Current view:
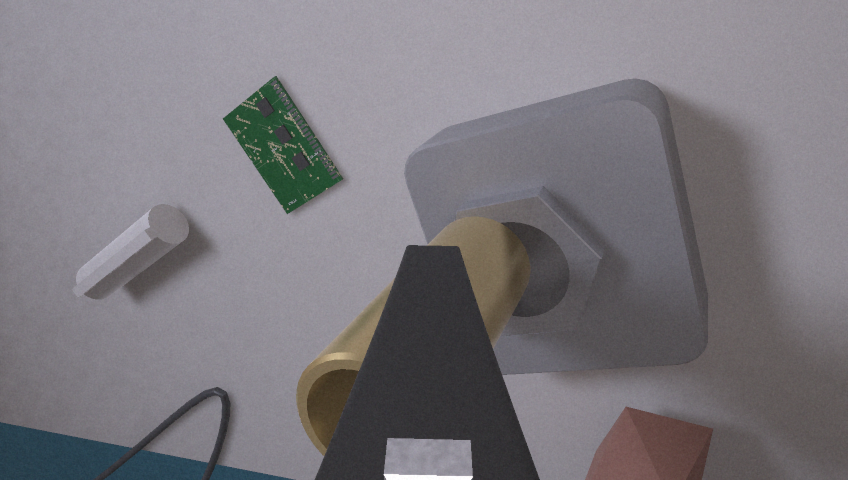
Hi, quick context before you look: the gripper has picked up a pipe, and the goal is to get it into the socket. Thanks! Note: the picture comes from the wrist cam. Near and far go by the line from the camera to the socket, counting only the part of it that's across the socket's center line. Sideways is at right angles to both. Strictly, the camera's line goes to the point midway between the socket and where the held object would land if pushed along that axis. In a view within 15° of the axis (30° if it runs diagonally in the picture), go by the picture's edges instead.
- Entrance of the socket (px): (516, 270)
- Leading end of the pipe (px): (479, 264)
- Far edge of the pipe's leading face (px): (457, 301)
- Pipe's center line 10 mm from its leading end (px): (471, 276)
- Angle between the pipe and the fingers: 20.7°
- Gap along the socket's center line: 1.0 mm
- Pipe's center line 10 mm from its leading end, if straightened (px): (471, 277)
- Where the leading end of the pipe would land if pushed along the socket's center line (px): (480, 263)

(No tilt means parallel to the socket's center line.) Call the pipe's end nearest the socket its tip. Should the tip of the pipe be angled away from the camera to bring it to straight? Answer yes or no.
no
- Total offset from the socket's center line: 13.4 mm
